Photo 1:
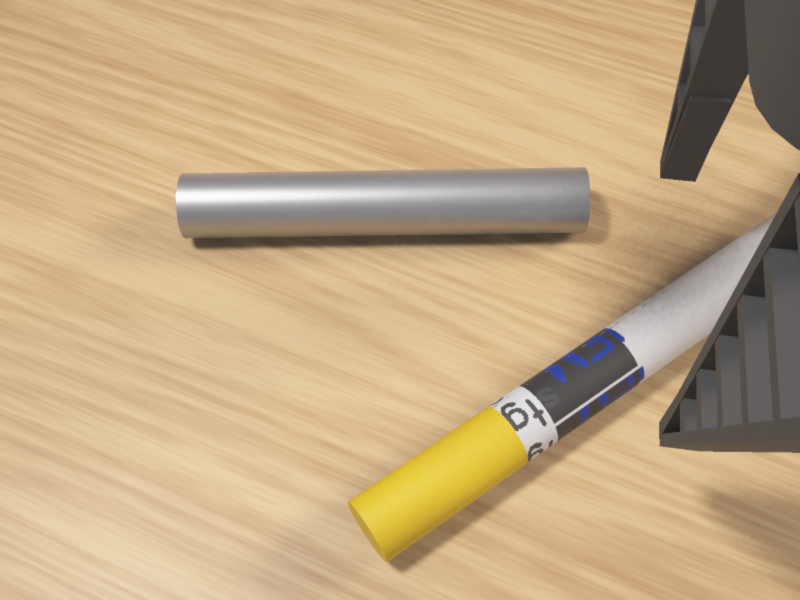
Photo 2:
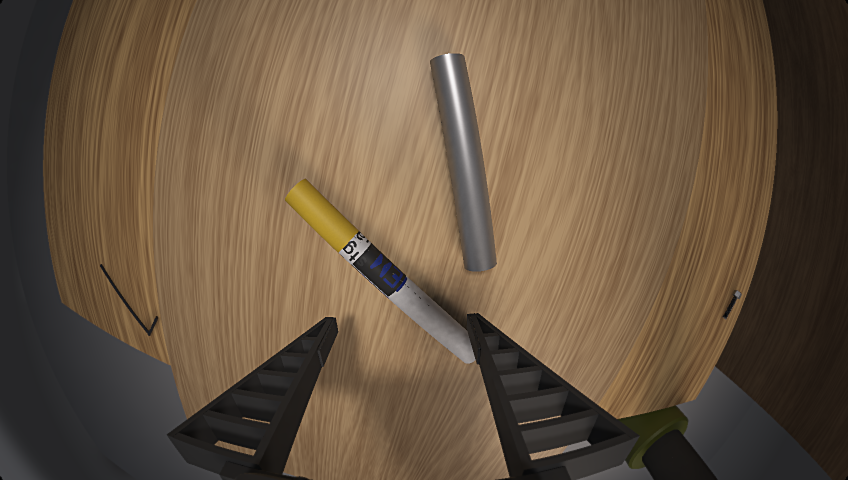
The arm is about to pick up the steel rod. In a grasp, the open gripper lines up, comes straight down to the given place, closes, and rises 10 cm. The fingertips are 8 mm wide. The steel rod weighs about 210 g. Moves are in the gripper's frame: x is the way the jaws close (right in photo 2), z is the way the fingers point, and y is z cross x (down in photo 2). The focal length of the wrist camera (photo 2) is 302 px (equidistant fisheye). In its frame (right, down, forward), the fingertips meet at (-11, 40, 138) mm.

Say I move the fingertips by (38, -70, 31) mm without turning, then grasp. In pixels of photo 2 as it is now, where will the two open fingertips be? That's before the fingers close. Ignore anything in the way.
(411, 168) and (527, 167)

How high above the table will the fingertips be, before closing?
5 mm

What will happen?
It's held firmly, and lifts cleanly.
